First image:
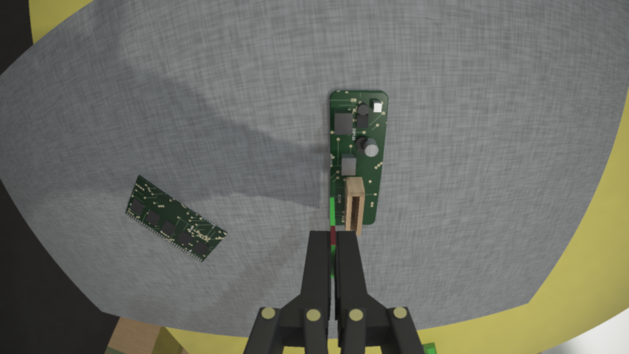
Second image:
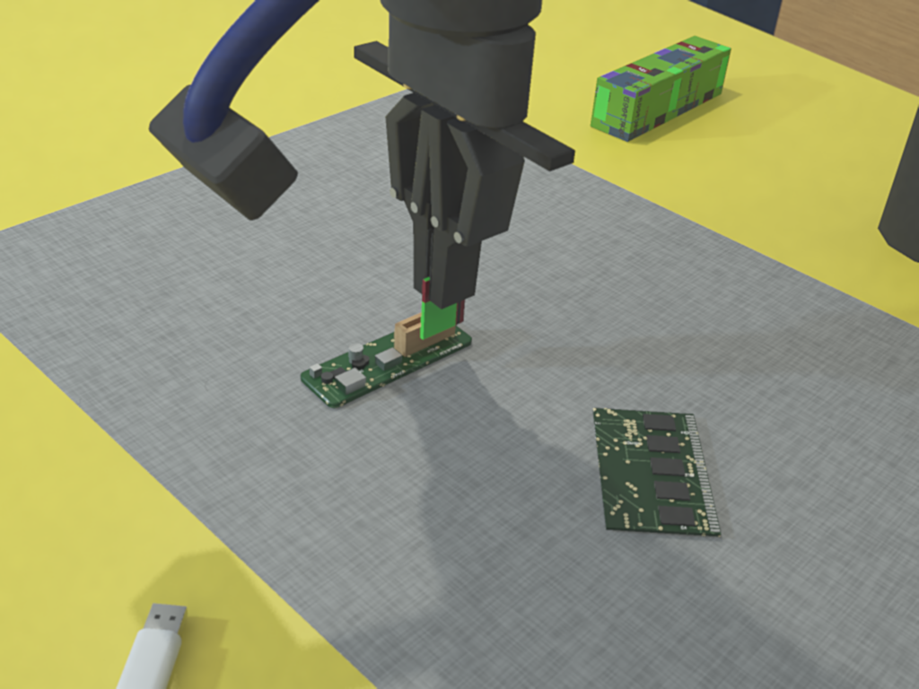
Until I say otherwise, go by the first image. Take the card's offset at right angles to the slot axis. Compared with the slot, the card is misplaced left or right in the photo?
Left

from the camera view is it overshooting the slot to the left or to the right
to the left

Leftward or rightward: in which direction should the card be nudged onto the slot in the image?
Rightward
